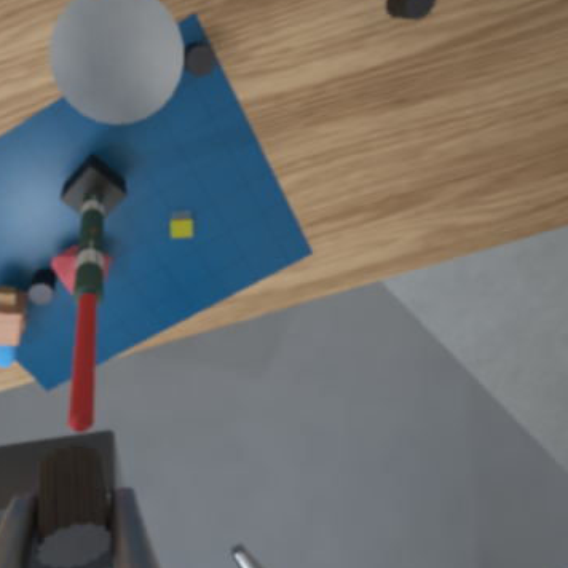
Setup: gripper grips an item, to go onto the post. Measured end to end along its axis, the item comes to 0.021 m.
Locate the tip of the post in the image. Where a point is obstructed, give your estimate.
(80, 428)
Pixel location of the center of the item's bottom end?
(70, 466)
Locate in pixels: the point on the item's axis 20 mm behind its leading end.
(74, 540)
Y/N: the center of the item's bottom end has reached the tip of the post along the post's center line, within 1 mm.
no
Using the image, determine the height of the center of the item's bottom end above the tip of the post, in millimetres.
9.3 mm
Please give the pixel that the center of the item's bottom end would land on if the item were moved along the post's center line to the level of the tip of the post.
(72, 437)
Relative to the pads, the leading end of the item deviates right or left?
left
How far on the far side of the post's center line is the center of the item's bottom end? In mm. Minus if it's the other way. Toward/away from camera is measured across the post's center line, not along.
4.6
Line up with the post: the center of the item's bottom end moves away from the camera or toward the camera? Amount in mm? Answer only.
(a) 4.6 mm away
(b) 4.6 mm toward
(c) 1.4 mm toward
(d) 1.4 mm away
b
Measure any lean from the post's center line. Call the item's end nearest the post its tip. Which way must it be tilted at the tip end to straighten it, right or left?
right
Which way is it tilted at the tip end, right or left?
left
